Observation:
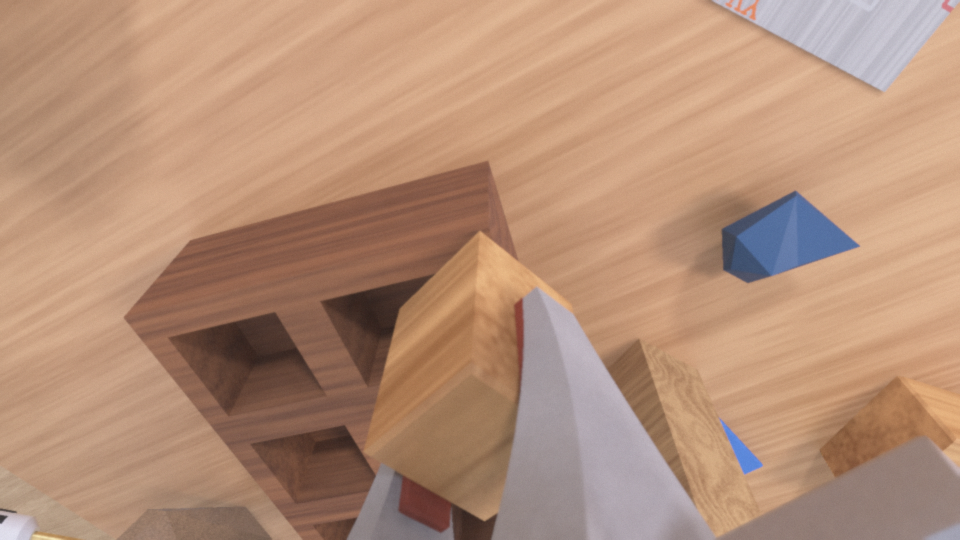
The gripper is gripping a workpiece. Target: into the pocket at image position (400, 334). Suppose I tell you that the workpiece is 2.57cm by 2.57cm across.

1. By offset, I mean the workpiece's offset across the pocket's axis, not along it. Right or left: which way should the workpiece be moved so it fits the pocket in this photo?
left
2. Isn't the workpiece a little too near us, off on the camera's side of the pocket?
Yes
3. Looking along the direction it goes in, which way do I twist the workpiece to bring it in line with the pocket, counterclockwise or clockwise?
Twist it 32° clockwise.
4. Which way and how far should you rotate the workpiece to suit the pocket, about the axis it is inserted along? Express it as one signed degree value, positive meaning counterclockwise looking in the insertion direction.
-32°
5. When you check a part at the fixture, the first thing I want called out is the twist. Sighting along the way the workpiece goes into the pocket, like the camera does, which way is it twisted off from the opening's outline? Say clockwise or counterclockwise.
counterclockwise
